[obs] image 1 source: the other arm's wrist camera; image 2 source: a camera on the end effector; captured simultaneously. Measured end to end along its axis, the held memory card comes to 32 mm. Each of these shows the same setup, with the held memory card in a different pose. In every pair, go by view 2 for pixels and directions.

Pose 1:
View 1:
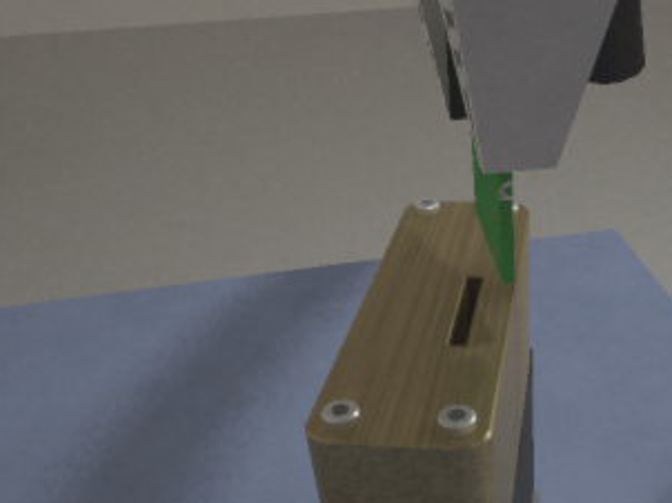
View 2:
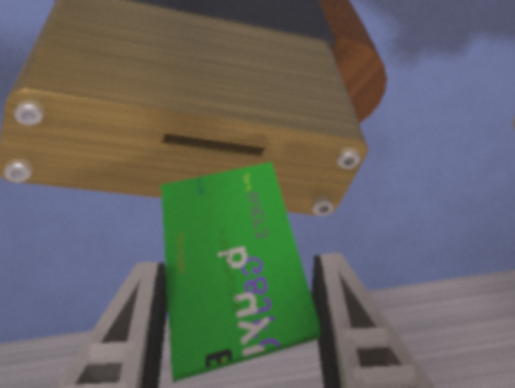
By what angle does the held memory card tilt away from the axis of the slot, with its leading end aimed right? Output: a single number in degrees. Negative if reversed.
-7

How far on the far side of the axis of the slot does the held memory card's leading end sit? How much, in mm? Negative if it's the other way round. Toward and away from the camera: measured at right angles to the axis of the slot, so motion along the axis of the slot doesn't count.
-5.6

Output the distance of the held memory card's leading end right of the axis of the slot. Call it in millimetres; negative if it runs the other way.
+0.4

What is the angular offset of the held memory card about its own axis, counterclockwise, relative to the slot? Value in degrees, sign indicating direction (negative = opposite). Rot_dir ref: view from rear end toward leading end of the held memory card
+18

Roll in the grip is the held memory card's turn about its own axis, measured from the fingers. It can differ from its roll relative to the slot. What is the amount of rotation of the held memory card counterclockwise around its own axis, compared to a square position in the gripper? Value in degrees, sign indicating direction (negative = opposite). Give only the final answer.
0
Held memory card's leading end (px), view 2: [217, 175]
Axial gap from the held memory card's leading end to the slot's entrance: 12.3 mm

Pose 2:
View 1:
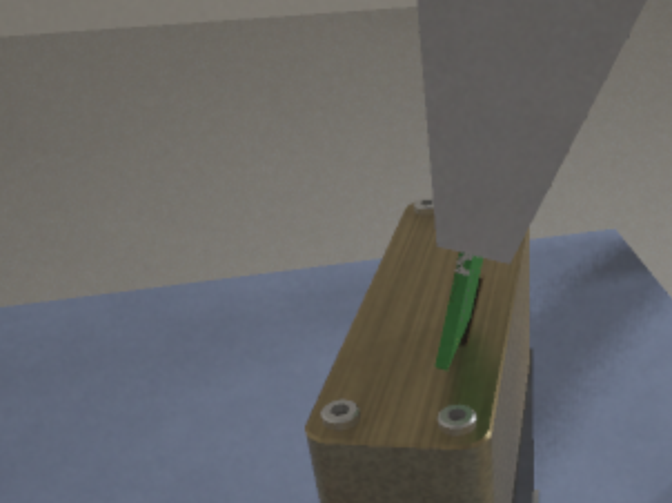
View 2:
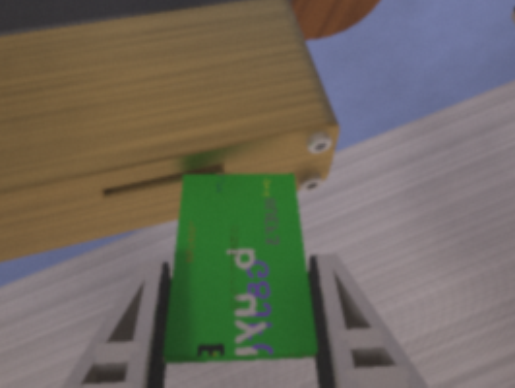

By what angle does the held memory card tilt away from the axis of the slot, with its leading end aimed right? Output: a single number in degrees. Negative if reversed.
+11

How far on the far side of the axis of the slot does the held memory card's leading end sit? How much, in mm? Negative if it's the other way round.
+0.5

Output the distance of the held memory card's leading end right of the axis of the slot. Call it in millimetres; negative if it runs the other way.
+15.8

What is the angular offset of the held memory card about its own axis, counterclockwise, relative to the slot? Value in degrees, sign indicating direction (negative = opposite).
-2

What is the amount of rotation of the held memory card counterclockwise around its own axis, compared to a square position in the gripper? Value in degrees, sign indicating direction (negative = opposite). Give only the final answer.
-2
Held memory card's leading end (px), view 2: [239, 176]
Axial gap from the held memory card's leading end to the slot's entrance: 2.7 mm

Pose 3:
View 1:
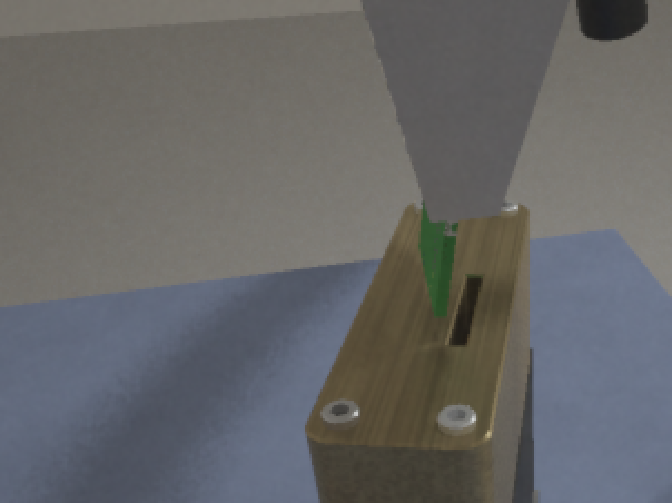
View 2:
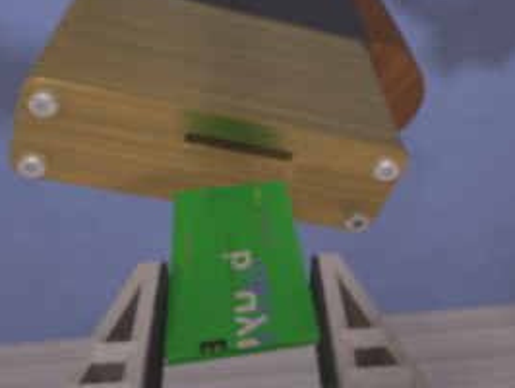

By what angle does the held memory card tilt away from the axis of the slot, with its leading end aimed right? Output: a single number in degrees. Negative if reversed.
-4

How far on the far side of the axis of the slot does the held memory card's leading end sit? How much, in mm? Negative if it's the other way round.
+5.9

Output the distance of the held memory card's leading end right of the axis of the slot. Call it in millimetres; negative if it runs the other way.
-2.0

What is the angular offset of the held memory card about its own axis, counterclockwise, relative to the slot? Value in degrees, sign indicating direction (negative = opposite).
+17

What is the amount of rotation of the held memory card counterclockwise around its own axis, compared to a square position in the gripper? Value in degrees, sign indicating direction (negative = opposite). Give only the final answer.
0
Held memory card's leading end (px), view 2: [230, 189]
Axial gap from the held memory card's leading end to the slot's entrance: 5.3 mm

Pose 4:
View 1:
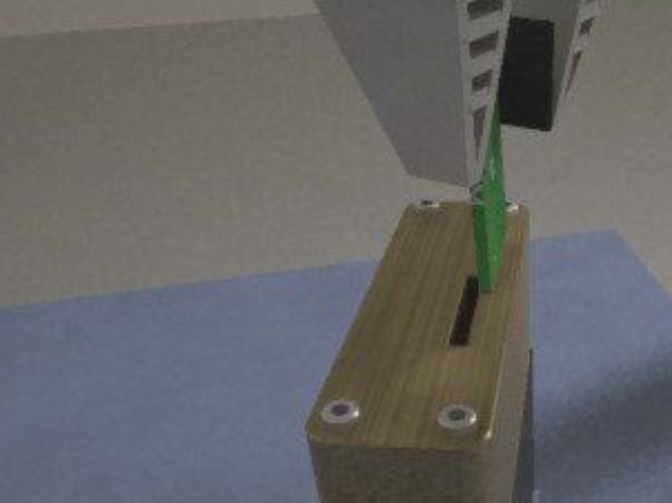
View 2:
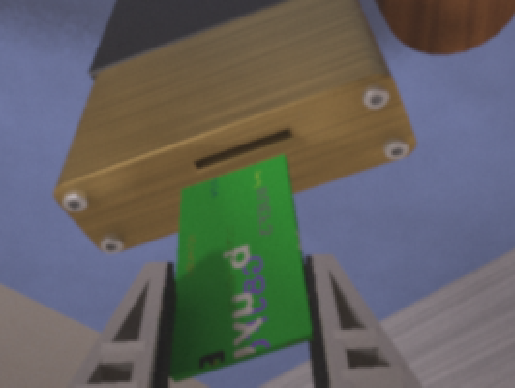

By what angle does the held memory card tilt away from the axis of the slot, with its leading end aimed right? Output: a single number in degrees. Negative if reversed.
-2

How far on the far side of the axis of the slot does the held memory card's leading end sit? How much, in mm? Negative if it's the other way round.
-5.2

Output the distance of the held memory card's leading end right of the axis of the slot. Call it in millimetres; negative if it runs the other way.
-2.0

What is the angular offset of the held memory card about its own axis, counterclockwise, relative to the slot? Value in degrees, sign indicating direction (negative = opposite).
-1

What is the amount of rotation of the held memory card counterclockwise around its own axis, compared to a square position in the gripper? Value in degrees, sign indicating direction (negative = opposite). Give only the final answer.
+22
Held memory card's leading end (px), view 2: [234, 174]
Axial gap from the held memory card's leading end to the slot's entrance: 10.2 mm

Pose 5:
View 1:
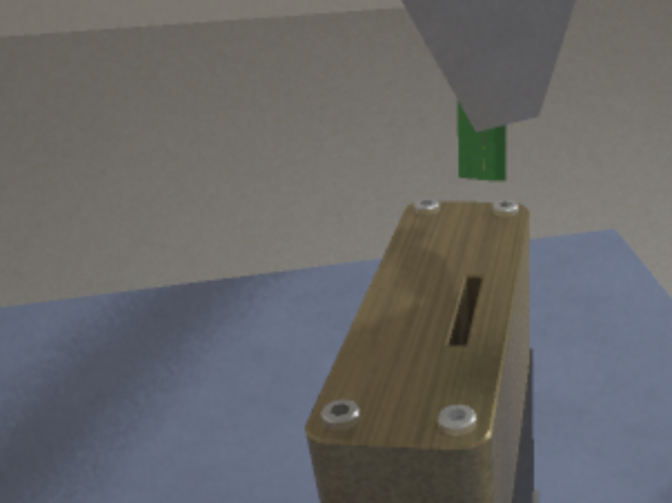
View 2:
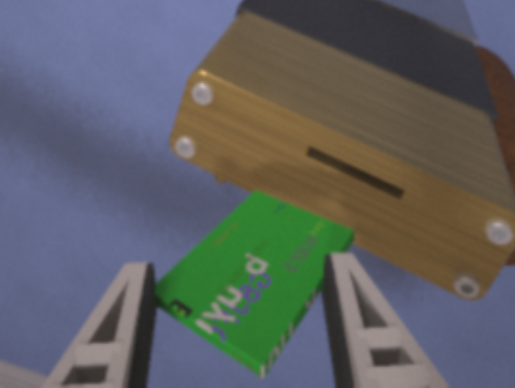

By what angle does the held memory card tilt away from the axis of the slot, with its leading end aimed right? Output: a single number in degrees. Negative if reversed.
+20

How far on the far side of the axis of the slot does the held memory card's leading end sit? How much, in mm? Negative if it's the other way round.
-4.4

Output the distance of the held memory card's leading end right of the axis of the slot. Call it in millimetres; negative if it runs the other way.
-10.0

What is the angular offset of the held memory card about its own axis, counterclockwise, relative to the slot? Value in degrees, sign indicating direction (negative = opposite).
+24

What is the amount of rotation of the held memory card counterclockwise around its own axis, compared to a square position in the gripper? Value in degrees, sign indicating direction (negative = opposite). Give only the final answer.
+3
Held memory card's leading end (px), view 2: [302, 212]
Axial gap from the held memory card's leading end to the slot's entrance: 20.9 mm

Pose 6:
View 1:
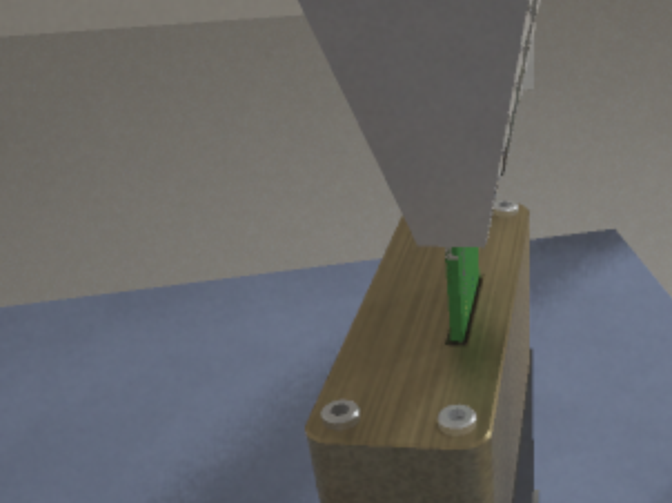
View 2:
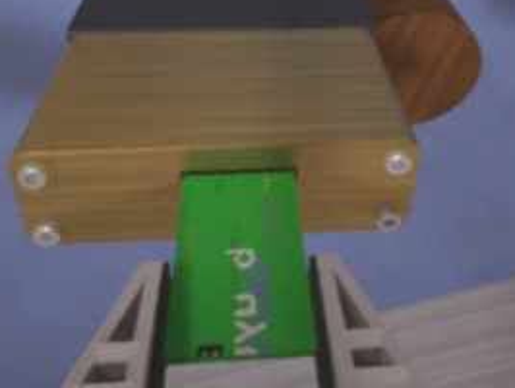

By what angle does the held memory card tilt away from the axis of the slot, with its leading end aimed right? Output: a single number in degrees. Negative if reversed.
0

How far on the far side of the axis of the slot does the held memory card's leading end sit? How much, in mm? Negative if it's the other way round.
0.0

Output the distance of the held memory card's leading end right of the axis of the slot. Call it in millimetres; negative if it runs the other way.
0.0

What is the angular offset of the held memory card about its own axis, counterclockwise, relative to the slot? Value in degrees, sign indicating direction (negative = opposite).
0

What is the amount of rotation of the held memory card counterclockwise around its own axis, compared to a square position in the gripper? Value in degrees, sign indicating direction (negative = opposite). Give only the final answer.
0
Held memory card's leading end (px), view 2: [239, 176]
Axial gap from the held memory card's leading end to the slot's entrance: 0.2 mm
